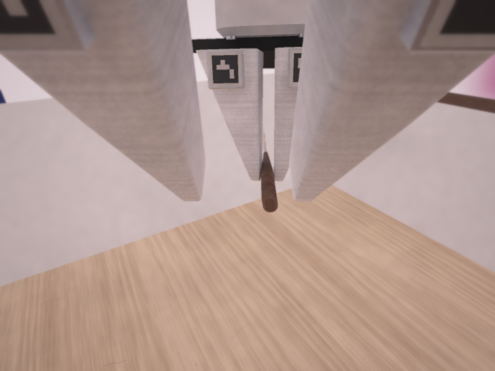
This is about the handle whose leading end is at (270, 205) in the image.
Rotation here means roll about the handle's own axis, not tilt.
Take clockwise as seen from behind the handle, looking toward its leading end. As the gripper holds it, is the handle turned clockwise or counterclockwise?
clockwise
